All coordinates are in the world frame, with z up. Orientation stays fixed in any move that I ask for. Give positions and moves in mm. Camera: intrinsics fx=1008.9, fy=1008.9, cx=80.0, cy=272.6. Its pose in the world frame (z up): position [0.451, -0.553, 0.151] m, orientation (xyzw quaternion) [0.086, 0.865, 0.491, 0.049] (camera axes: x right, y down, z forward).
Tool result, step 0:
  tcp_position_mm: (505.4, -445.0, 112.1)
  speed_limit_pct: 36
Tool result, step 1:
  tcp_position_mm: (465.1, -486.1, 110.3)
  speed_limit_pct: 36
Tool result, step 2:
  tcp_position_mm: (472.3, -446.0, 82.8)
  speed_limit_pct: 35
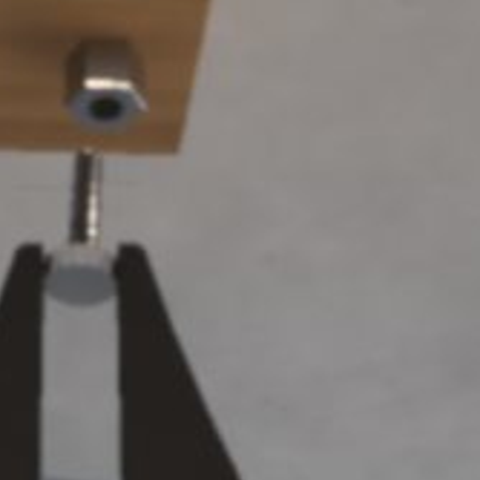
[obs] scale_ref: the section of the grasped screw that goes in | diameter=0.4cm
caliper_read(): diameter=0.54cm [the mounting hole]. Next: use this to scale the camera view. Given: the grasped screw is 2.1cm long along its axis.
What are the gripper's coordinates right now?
(472.3, -446.0, 82.8)

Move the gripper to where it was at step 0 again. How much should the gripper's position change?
(33.1, 1.0, 29.3)
